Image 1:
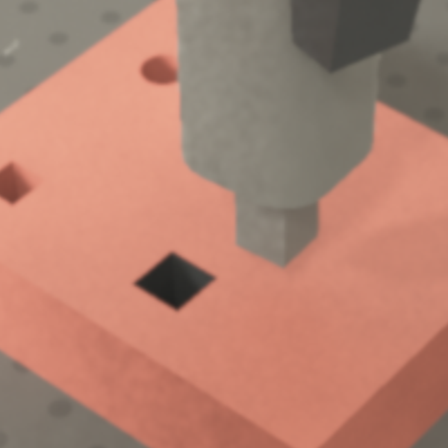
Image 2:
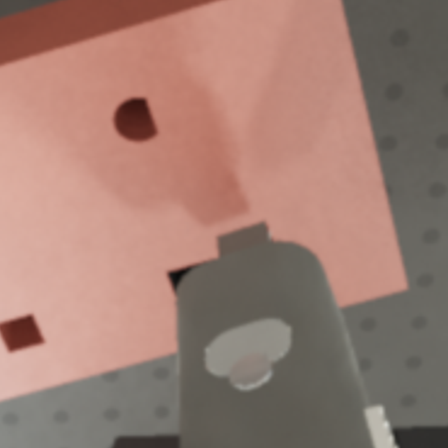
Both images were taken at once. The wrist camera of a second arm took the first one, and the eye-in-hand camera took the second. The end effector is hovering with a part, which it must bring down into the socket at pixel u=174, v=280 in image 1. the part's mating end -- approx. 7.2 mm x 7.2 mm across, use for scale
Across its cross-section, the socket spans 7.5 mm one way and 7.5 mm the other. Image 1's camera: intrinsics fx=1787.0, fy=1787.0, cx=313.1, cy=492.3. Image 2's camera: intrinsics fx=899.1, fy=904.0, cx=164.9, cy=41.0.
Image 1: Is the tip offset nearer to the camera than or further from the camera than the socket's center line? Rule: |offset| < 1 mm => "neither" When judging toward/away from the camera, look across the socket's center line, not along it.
neither
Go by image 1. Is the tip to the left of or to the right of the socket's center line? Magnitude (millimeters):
Right, 12.5 mm
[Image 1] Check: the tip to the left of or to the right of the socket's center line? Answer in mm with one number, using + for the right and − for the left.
12.5
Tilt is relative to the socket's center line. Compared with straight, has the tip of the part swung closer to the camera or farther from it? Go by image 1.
closer
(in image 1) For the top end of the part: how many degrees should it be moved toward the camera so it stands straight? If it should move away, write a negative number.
+3°
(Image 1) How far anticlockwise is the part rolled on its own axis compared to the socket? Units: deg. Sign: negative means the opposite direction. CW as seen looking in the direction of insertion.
4
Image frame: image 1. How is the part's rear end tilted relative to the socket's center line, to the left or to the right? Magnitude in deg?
Right, 1°
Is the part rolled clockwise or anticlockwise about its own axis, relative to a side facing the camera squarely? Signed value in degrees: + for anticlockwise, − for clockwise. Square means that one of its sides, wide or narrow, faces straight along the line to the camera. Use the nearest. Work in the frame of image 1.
-35
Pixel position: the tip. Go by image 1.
[276, 242]
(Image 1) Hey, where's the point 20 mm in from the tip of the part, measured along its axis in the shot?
[278, 105]
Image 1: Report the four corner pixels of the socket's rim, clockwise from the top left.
[131, 284], [172, 250], [217, 277], [177, 312]
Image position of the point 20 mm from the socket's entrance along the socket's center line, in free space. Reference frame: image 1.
[165, 156]
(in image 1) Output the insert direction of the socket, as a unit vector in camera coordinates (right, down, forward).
[-0.01, 0.61, 0.79]
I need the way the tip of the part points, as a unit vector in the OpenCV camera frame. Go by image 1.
[-0.02, 0.66, 0.75]
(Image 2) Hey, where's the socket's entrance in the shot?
[196, 284]
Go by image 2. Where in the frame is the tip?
[248, 247]
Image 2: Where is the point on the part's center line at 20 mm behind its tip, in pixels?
[265, 346]
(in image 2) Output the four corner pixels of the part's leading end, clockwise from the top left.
[215, 235], [265, 218], [281, 260], [233, 276]
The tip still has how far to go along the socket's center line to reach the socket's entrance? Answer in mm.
6.0 mm
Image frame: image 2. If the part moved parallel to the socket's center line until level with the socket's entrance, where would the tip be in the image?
[243, 222]
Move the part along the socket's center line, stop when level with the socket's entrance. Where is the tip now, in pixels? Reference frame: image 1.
[277, 277]
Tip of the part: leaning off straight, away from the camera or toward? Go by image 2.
Away
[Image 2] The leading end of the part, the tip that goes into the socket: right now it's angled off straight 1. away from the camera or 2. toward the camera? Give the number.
1
